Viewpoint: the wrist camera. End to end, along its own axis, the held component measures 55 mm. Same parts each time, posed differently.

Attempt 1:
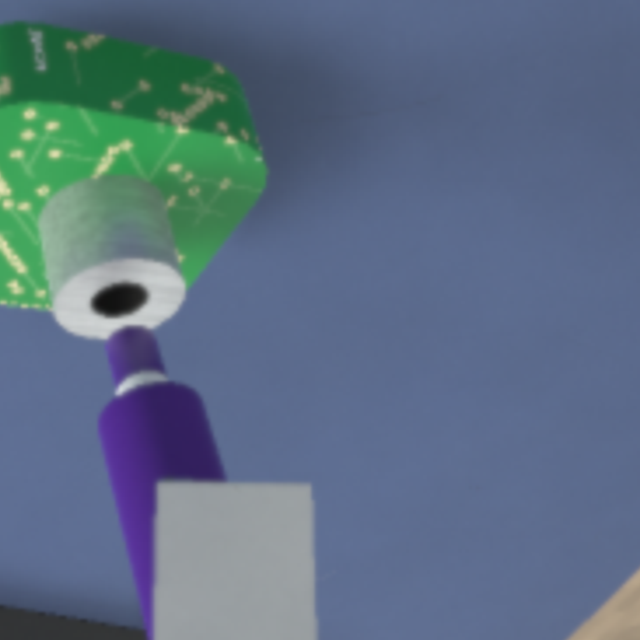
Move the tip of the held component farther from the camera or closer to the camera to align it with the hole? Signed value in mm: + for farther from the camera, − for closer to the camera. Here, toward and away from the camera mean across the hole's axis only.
-1.3
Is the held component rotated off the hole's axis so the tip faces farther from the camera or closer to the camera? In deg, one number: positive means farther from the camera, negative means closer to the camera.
+9
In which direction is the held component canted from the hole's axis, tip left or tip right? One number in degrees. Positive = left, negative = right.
+3
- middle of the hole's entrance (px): (119, 300)

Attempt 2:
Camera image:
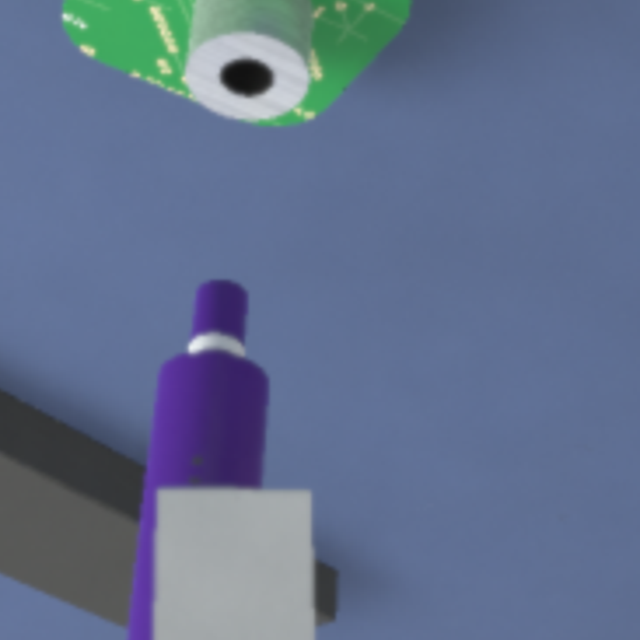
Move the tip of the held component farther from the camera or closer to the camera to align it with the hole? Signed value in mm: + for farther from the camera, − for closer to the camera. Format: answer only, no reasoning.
-1.2
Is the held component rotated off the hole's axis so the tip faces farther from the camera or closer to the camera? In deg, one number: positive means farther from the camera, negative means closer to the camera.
0
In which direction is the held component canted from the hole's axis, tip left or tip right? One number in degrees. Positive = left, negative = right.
0
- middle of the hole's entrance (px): (247, 77)

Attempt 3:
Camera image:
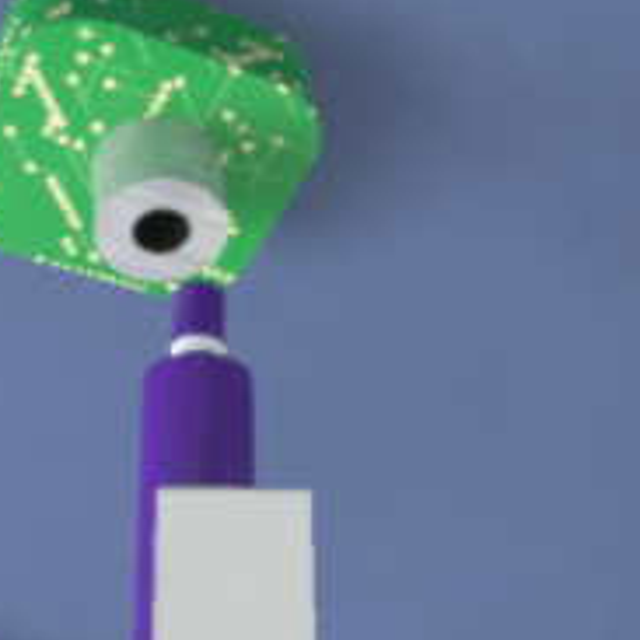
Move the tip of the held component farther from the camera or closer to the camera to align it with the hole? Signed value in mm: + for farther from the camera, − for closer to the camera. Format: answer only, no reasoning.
-1.4
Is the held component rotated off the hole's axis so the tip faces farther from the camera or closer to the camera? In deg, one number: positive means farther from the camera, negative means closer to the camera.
-12
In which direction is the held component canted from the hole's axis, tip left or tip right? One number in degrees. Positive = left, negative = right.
-5
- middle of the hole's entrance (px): (161, 231)

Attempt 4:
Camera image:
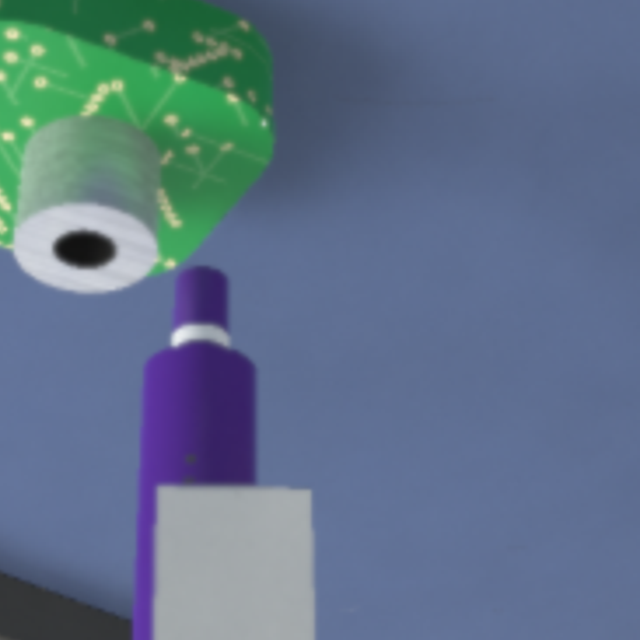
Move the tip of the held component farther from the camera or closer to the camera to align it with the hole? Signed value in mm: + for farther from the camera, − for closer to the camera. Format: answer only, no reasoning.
-3.7
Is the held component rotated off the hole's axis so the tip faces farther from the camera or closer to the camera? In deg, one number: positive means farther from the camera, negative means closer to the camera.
-3
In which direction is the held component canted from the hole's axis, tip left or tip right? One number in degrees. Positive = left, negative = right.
0
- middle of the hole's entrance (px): (85, 250)

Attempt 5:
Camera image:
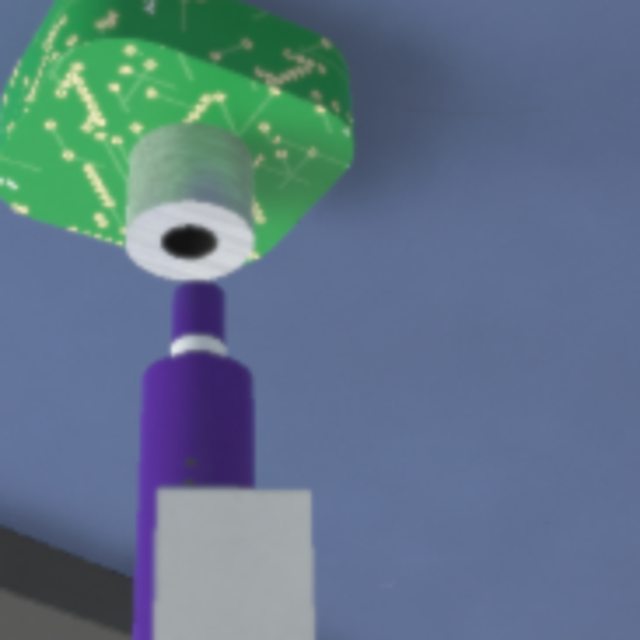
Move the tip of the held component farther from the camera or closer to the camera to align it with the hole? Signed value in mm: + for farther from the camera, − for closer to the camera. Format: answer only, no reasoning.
+5.6
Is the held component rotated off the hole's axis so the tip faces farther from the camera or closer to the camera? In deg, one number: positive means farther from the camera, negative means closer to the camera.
0
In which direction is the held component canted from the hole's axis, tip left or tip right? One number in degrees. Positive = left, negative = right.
0
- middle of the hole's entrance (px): (189, 242)

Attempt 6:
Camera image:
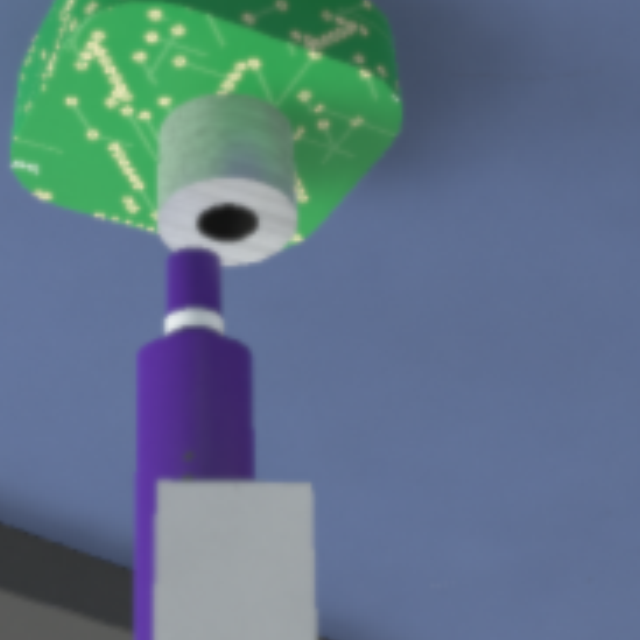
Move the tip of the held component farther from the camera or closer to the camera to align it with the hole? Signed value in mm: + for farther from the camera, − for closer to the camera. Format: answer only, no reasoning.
+1.3
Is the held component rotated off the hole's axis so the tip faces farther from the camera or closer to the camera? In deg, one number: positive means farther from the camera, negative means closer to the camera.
-9
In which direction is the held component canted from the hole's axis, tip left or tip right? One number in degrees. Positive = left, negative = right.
0
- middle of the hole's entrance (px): (227, 223)

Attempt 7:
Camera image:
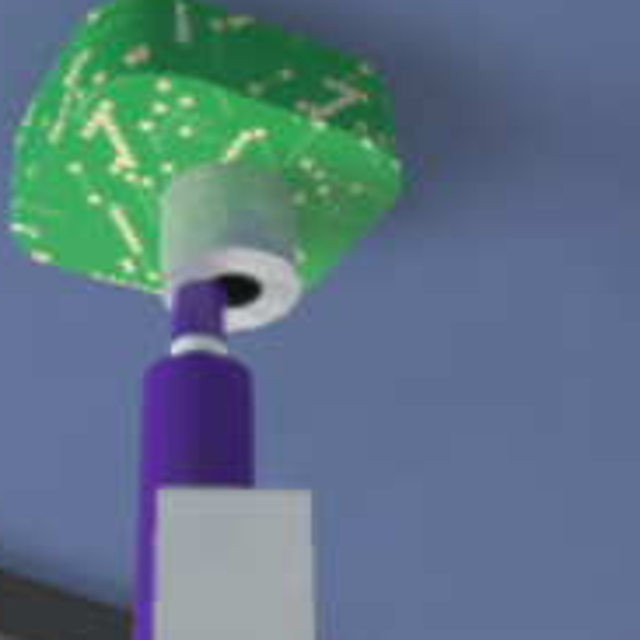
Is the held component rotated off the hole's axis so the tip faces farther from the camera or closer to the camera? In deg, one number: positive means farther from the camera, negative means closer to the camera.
0
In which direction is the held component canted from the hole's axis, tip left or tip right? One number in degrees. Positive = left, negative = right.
-3
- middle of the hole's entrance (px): (232, 291)
